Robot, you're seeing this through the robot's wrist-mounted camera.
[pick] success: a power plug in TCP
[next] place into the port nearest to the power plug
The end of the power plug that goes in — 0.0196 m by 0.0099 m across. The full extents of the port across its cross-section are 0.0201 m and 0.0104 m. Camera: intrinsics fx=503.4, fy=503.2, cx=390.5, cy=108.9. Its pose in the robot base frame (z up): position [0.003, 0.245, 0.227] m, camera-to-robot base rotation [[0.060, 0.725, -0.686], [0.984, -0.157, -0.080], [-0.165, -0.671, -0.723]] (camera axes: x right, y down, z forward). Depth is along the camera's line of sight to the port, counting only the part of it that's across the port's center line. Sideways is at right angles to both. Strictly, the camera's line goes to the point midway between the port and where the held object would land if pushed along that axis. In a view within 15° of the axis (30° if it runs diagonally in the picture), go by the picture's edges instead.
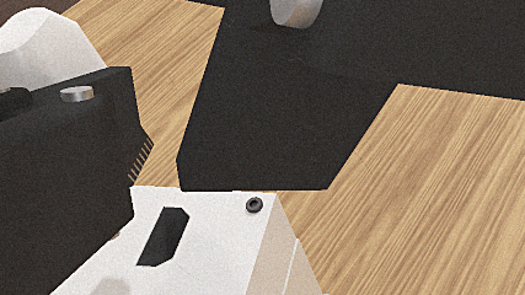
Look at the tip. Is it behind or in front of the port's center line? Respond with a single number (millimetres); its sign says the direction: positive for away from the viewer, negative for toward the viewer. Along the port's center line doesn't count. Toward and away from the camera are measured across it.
2.7

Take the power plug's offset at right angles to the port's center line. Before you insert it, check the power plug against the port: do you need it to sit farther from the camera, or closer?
Closer

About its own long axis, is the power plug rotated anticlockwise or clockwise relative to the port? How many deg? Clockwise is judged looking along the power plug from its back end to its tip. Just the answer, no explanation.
Anticlockwise, 2°

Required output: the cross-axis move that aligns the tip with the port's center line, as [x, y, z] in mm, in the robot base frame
[4.6, -1.1, 0.0]

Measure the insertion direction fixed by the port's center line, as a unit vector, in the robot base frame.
[-0.02, -0.09, -1.00]

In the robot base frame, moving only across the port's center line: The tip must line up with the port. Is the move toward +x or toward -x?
+x

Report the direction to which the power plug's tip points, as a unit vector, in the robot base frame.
[-0.02, -0.08, -1.00]

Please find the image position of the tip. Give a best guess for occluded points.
(127, 164)

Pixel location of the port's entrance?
(166, 235)

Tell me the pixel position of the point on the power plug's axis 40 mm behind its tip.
(38, 53)

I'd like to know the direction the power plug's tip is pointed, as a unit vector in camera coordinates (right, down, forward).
[0.09, 0.67, 0.74]

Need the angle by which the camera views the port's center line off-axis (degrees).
39°

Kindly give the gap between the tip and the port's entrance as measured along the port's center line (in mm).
31.1 mm

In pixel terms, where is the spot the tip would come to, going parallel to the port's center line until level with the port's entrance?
(172, 222)
